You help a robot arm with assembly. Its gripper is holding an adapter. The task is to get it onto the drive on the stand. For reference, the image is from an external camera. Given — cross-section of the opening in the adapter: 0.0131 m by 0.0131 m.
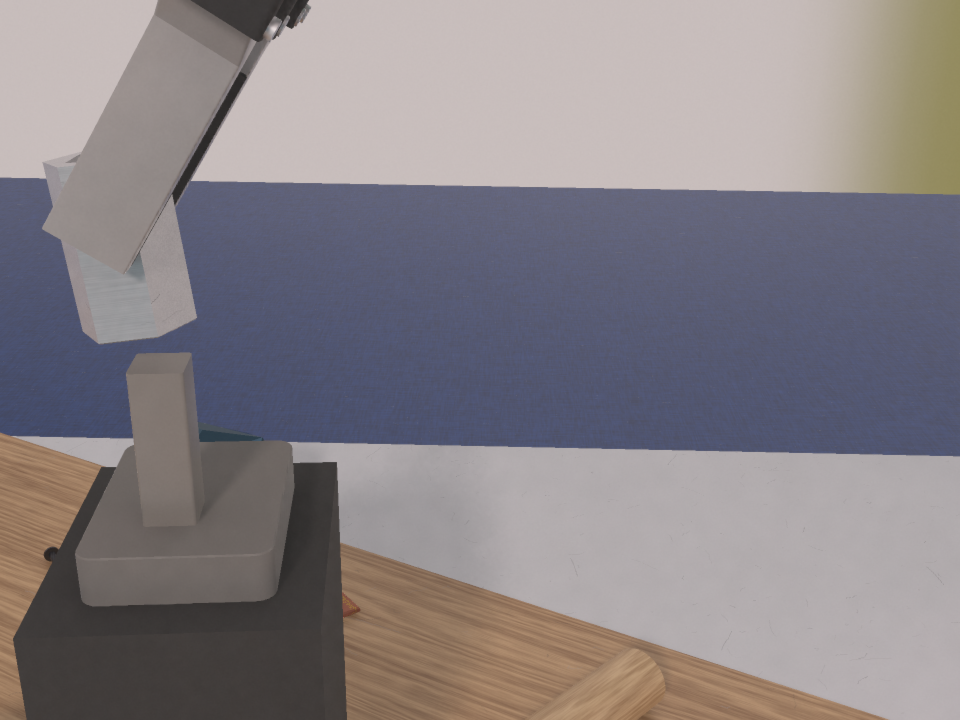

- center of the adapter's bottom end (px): (140,325)
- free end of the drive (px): (159,363)
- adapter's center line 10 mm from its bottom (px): (131,283)
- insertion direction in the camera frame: [-0.01, 0.93, 0.37]
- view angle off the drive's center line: 69 degrees
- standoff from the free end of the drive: 8.1 mm
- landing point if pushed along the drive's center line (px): (143,359)
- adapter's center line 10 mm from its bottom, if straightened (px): (135,284)
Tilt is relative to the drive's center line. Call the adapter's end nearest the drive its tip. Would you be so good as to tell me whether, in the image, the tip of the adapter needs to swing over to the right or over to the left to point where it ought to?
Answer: It needs to swing 6° over to the left.
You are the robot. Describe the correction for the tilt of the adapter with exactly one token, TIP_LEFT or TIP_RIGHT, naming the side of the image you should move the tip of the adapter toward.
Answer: TIP_LEFT
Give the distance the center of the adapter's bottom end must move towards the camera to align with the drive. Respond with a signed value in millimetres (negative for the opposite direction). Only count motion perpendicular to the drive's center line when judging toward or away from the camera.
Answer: 3.6
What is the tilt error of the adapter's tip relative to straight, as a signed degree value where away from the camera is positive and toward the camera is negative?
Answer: -4°
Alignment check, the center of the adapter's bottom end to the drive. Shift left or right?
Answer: right
